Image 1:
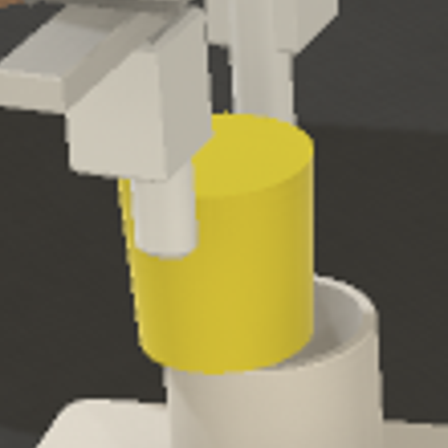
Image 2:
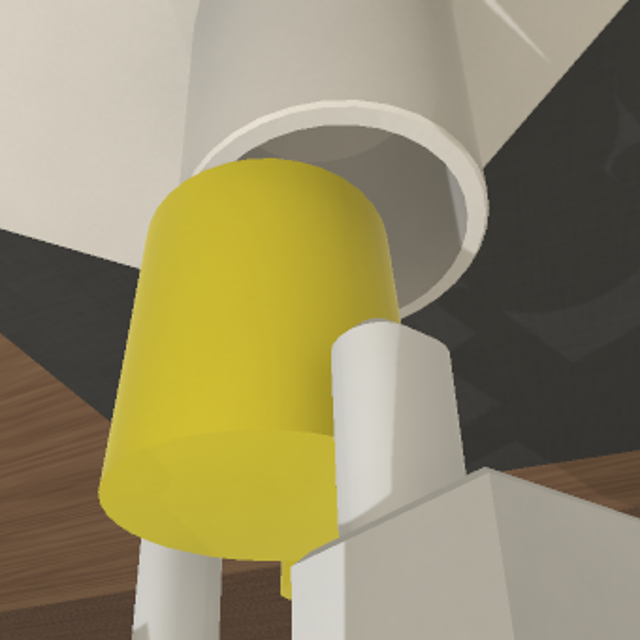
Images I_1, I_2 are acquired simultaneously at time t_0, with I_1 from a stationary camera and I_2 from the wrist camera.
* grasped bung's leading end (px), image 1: (227, 332)
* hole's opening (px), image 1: (269, 320)
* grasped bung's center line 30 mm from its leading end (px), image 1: (215, 170)
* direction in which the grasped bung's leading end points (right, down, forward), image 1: [0.03, 0.92, 0.38]
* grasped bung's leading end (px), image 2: (266, 259)
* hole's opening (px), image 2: (329, 243)
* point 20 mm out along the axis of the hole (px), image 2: (335, 385)
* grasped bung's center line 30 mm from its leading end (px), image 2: (264, 482)
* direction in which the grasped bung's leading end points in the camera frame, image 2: [0.01, -0.90, 0.44]
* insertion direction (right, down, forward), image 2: [0.01, -0.90, 0.44]
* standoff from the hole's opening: 0.2 mm
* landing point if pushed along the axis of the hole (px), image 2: (266, 258)
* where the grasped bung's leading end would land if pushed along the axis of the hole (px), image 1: (227, 333)
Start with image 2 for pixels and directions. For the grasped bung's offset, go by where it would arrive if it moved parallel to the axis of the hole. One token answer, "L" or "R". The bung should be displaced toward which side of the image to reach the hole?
R
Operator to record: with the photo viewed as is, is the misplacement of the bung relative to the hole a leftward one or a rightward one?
Leftward
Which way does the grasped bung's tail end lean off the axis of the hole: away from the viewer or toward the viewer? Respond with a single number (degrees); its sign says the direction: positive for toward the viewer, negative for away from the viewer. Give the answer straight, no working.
0
